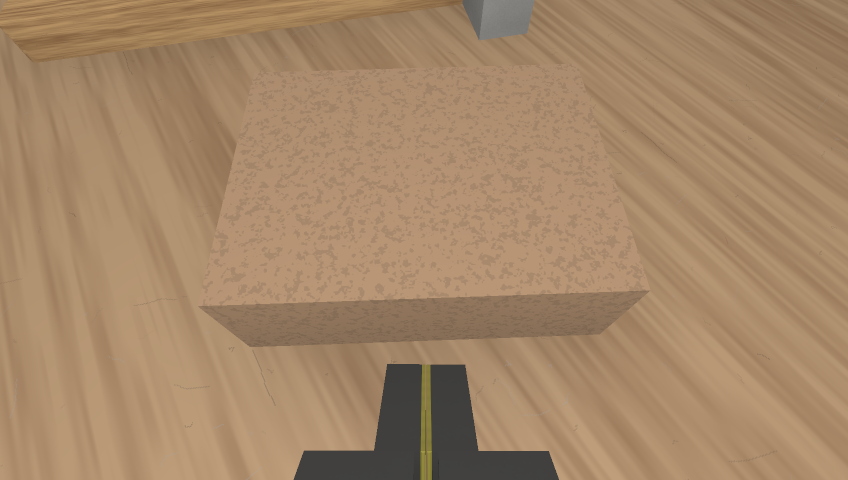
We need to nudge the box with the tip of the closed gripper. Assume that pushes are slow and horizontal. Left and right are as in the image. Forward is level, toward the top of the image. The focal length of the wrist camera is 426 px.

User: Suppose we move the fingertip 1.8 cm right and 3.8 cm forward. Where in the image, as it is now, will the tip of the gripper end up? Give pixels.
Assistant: (491, 253)

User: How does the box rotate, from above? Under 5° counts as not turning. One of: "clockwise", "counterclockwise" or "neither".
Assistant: counterclockwise

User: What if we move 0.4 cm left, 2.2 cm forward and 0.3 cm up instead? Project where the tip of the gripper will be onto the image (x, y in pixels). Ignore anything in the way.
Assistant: (411, 306)
